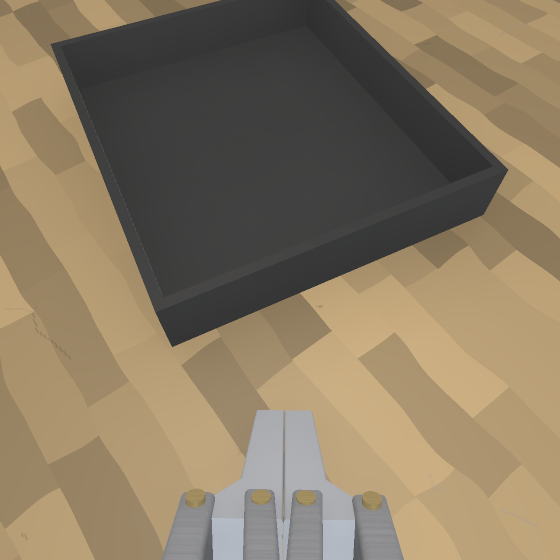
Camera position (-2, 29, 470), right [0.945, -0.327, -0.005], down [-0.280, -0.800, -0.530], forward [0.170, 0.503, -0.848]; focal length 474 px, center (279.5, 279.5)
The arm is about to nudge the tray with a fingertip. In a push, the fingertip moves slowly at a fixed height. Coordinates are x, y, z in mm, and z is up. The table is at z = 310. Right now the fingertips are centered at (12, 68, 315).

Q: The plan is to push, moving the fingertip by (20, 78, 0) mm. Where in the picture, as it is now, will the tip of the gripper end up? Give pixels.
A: (267, 229)

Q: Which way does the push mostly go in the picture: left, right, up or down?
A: up

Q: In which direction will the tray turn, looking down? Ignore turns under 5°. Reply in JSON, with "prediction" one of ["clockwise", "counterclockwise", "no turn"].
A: {"prediction": "no turn"}
